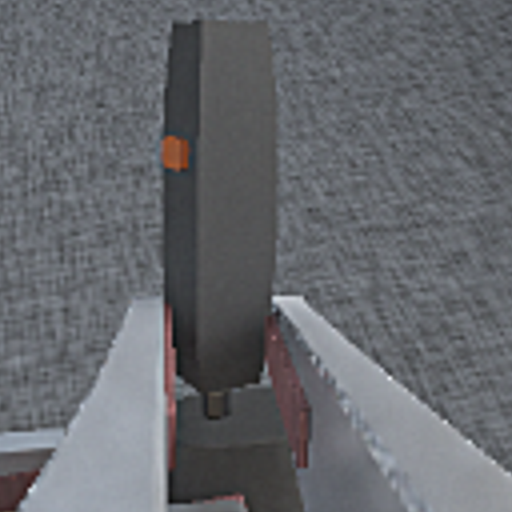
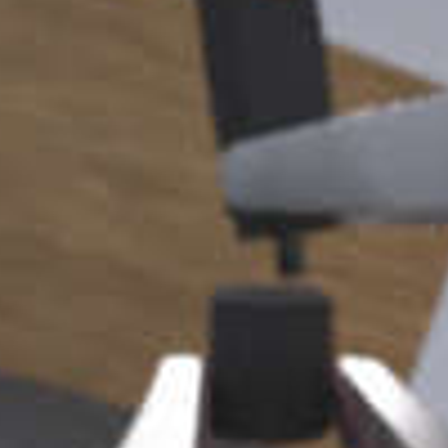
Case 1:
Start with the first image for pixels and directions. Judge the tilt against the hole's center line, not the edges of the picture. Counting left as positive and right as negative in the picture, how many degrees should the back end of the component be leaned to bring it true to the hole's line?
6°
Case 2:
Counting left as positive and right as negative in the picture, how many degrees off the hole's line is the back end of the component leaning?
-6°
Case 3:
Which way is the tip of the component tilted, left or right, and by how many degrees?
Left, 6 degrees
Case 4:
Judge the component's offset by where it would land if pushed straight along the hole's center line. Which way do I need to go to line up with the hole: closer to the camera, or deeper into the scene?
Deeper into the scene.
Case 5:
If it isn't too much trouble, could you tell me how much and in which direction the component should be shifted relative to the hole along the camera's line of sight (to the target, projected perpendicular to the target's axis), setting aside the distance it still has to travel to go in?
3 mm away from the camera
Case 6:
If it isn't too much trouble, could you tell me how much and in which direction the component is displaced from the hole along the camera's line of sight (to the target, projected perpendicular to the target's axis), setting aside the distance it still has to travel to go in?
3 mm toward the camera
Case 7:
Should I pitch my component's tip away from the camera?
Yes.
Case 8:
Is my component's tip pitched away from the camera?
No.
